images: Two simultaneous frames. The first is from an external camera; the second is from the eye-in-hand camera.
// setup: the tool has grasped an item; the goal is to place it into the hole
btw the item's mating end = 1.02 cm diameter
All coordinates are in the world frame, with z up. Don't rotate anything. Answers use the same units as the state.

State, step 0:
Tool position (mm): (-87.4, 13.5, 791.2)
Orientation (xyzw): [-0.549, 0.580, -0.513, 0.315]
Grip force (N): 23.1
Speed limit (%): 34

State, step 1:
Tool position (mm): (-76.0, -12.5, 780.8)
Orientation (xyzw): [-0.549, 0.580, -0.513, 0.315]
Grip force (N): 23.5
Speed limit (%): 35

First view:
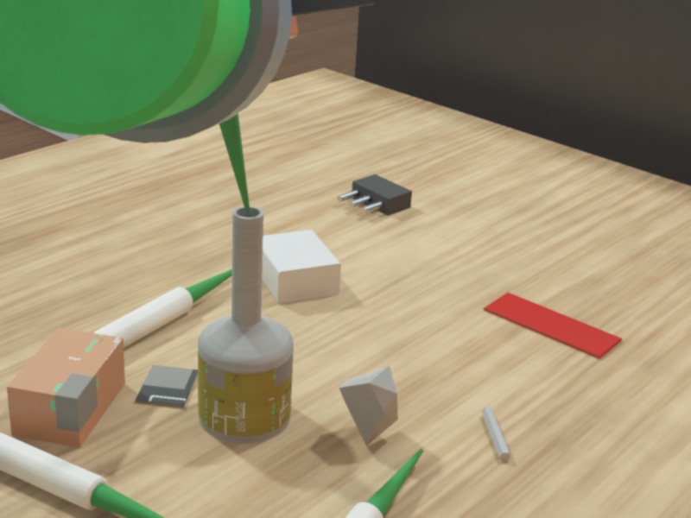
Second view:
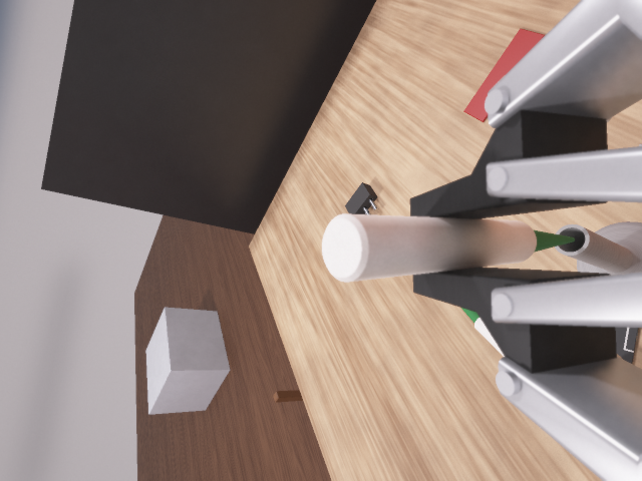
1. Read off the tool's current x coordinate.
-76.0 mm

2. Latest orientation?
[-0.549, 0.580, -0.513, 0.315]

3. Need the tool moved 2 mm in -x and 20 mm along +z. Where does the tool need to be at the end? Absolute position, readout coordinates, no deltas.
(-78.0, -12.5, 800.8)

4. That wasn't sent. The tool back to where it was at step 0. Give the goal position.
(-87.4, 13.5, 791.2)
